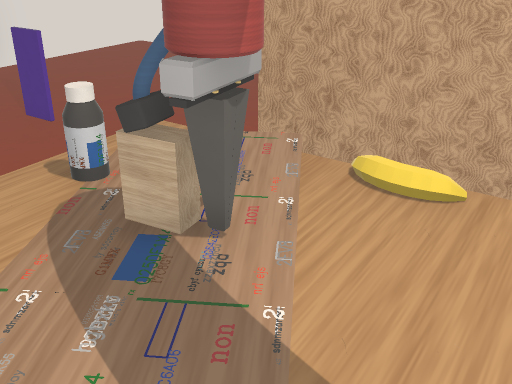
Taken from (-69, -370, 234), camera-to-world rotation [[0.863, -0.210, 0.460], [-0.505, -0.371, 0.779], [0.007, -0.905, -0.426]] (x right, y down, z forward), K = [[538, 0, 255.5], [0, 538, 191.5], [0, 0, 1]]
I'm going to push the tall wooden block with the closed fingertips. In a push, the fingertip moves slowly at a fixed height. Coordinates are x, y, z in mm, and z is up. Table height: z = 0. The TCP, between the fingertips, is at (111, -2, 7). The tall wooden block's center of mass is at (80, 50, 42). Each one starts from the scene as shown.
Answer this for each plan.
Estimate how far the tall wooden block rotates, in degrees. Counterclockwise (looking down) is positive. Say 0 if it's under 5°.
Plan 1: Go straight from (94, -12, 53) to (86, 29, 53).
0
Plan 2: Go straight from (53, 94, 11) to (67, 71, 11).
0
